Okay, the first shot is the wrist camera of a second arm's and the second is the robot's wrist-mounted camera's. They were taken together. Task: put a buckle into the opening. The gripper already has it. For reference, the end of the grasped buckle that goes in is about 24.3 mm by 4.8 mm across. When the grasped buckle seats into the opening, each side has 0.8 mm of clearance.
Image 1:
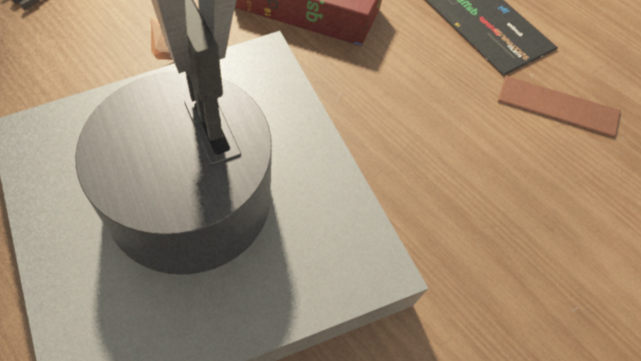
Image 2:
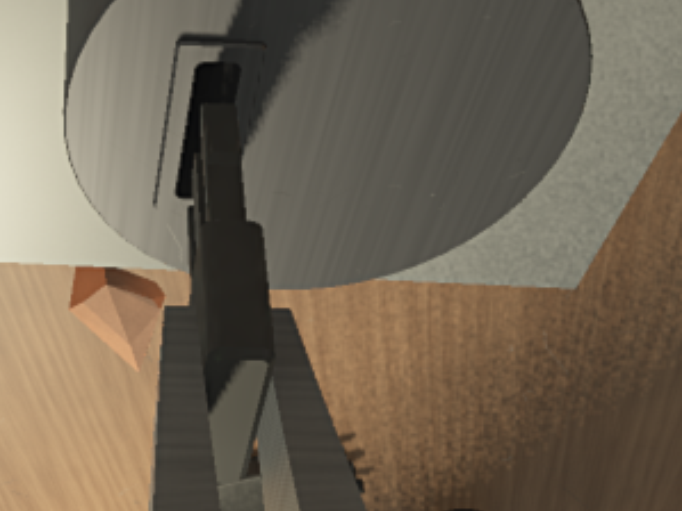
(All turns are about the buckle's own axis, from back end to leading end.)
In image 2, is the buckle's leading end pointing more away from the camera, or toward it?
away
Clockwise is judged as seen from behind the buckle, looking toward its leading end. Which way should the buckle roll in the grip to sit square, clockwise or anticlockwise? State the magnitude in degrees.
0°
